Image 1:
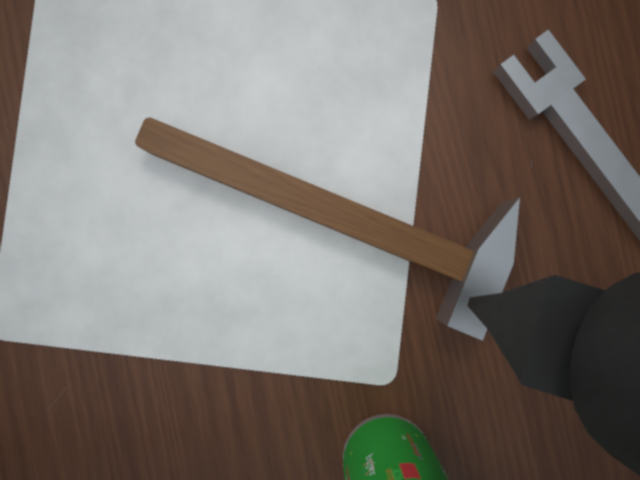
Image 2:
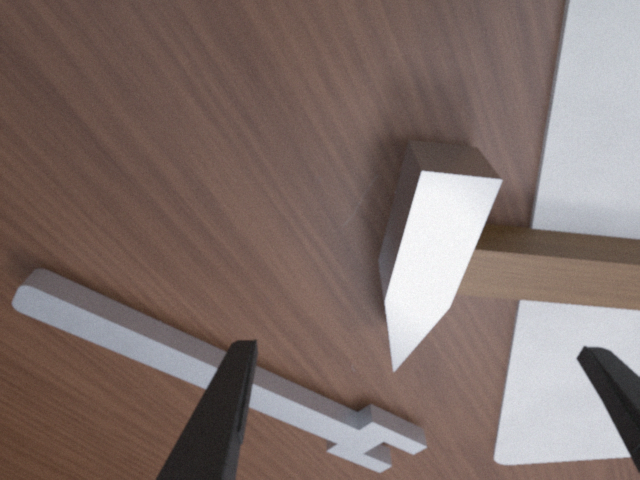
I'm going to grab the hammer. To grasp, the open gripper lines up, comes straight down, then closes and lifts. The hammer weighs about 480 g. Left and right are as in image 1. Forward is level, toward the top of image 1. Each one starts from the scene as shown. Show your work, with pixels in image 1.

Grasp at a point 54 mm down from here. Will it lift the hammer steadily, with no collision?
Open fingertips: [444, 292] and [553, 326]
Their height above the table: 22 mm
Way in: clear.
The fingers overlap it by 4 mm from their tips.
Width at the pads: 26 mm
Once gripped, the pads press on it about 5° from head-on.
Weight: about 480 g
Center of mass: [453, 265], 27 mm horizontally from the middle of where it's gripped
The pads can hold that.
Answer: Yes

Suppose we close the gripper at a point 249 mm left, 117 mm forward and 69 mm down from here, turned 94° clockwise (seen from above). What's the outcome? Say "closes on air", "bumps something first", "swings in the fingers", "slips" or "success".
Open fingertips: [132, 197] and [171, 98]
Their height above the table: 7 mm
Way in: clear.
The fingers overlap it by 13 mm from their tips.
Width at the pads: 22 mm
Once gripped, the pads press on it head-on.
Weight: about 480 g
Center of mass: [453, 265], 238 mm horizontally from the middle of where it's gripped
That's more twist than the pads can resist.
Answer: swings in the fingers
